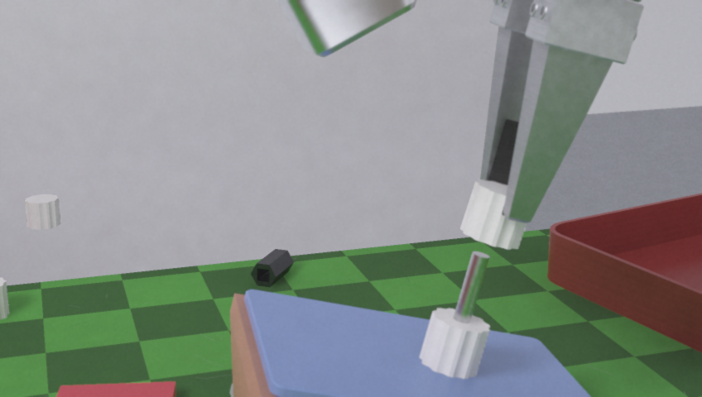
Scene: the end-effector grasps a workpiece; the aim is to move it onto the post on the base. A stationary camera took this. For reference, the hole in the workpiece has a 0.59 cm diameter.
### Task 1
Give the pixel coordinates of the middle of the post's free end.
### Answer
(481, 254)
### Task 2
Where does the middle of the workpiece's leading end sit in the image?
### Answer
(489, 237)
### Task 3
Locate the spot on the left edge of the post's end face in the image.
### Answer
(472, 252)
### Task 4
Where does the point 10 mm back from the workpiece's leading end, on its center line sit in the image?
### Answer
(499, 208)
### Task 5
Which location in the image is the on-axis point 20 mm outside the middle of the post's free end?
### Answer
(498, 194)
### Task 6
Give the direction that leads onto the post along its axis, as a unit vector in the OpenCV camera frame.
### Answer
[-0.25, 0.94, 0.22]
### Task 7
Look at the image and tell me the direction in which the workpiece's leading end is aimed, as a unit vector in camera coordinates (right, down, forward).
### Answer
[-0.28, 0.93, 0.22]
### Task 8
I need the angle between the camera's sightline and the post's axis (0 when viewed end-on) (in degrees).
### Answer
76
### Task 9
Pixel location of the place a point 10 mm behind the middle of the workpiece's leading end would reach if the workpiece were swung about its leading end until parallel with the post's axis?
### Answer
(498, 208)
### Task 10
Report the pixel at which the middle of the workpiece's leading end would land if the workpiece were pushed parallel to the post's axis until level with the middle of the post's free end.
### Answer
(484, 255)
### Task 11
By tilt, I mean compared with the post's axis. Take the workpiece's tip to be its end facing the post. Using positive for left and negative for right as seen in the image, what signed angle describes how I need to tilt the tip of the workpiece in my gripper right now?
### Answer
-2°
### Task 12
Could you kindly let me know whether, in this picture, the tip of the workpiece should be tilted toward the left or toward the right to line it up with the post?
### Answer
The tip should be tilted toward the right.
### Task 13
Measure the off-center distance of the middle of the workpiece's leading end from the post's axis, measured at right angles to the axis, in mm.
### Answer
1.1
